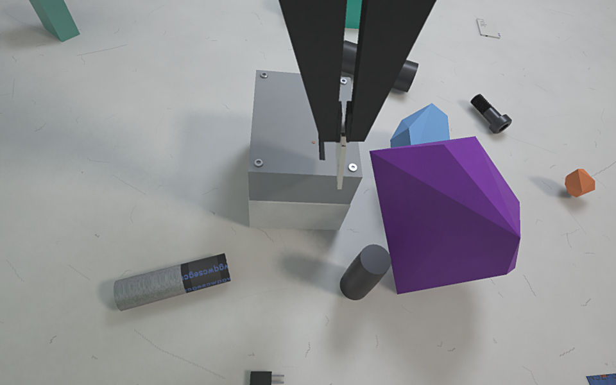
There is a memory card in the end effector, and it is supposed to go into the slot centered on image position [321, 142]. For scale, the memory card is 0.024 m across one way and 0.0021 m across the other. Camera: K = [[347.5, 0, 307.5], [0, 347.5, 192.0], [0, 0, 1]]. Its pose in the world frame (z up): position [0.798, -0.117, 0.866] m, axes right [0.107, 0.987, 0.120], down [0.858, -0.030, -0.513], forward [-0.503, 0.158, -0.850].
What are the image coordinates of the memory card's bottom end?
(338, 170)
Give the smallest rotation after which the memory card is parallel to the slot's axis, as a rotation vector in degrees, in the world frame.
[-7, 4, 0]
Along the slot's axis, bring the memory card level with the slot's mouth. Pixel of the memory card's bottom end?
(333, 183)
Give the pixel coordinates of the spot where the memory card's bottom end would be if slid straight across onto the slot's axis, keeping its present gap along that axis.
(324, 128)
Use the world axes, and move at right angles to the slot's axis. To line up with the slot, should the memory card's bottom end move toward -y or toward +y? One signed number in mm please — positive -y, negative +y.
3.4
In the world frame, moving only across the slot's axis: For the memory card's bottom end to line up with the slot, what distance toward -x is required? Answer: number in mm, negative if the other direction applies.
28.6
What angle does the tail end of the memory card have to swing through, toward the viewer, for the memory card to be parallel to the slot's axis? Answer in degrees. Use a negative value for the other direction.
1
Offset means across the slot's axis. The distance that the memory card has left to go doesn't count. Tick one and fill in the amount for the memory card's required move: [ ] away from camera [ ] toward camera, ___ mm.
Away from camera, 25.6 mm
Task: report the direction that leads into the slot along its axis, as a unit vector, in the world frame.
[0.00, 0.00, -1.00]
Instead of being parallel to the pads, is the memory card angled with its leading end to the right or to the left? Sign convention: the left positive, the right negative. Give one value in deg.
0
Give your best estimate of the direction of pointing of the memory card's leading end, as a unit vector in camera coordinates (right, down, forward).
[0.01, 0.56, 0.83]
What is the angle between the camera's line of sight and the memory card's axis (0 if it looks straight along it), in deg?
38 deg
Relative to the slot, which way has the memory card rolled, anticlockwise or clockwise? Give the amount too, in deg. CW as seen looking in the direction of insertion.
Clockwise, 2 deg
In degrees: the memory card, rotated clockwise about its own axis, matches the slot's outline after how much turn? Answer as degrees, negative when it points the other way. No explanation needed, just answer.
-2
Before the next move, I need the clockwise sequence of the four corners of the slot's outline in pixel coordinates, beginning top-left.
(317, 126), (323, 126), (325, 160), (319, 159)
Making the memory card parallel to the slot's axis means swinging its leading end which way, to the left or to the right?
Left
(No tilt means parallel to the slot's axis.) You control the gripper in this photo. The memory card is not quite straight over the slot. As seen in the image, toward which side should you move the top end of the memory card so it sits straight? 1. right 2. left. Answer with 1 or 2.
1
